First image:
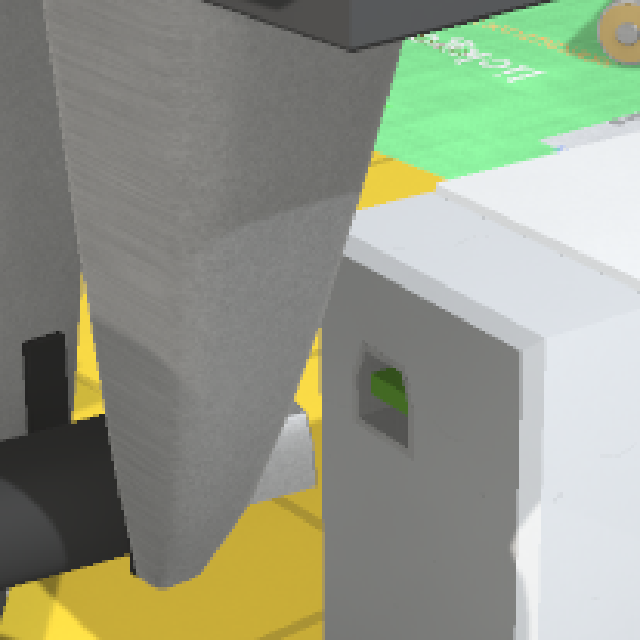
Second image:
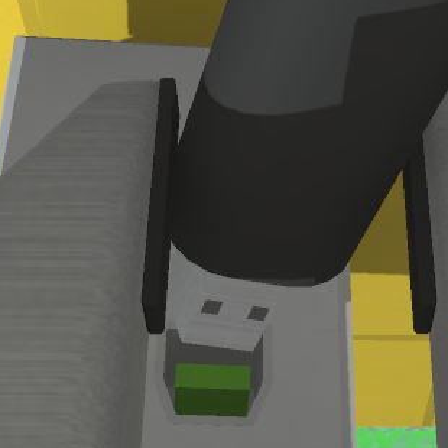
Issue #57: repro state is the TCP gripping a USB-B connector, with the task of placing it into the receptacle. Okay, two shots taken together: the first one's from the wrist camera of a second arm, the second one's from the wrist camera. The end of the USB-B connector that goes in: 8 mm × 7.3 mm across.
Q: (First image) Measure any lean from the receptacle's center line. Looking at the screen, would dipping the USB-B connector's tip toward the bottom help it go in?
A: No

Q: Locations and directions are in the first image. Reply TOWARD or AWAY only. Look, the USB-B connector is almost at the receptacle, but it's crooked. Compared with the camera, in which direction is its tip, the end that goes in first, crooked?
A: TOWARD

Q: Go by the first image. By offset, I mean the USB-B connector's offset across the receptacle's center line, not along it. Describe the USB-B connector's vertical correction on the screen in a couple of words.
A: Move it up

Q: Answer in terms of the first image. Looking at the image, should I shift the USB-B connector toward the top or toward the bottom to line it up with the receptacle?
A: Shift it toward the top of the image.

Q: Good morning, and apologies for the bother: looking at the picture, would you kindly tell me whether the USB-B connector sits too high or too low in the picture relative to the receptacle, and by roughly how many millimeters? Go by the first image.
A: Too low, by 0.9 mm
